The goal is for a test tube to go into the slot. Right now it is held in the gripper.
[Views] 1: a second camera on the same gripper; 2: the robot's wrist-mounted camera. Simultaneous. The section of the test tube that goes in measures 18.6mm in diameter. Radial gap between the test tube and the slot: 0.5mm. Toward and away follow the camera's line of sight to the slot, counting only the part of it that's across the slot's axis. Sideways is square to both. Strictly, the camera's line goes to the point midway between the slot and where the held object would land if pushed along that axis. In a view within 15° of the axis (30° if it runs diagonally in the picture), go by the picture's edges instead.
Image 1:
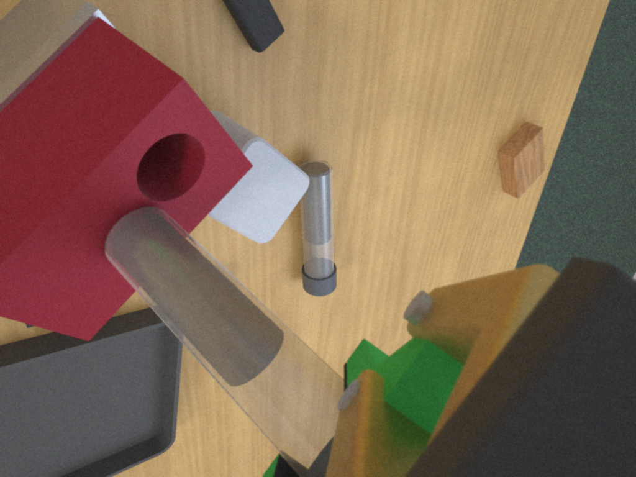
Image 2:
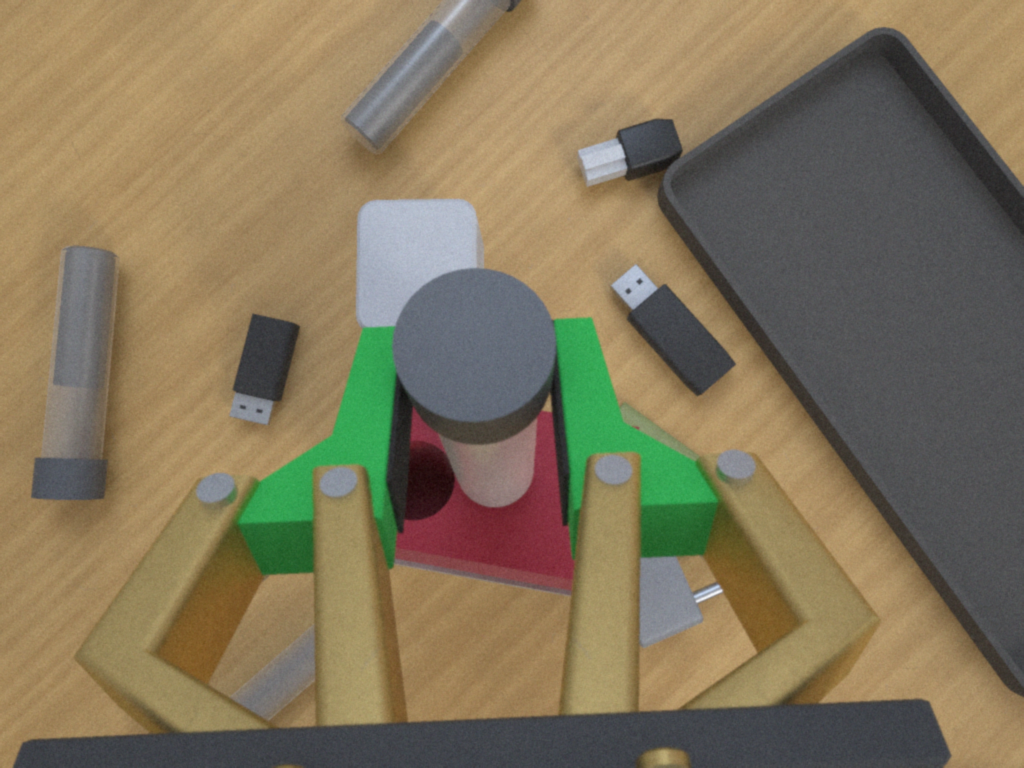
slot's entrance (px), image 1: [172, 168]
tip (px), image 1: [137, 235]
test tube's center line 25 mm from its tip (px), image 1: [193, 293]
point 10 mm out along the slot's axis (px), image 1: [194, 188]
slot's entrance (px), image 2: [414, 479]
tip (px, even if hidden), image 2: [495, 469]
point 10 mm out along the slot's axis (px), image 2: [409, 471]
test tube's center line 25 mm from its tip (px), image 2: [491, 445]
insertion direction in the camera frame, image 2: [0.00, 0.30, 0.95]
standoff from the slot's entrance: 2 mm
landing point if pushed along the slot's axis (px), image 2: [495, 470]
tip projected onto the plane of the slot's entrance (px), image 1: [134, 231]

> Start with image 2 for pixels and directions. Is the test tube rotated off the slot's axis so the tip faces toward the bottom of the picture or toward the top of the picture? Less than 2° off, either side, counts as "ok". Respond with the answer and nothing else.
ok

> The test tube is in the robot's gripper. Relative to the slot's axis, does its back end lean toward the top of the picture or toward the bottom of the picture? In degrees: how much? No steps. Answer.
0°

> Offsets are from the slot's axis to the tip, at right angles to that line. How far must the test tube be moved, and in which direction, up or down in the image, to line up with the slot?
2 mm down

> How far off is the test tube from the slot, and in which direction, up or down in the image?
2 mm up

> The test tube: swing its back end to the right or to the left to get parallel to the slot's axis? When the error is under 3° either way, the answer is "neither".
neither

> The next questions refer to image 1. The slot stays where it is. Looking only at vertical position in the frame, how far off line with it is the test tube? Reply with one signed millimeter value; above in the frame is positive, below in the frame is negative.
-18 mm

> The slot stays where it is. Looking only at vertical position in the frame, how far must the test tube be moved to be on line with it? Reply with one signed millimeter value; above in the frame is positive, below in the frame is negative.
+18 mm
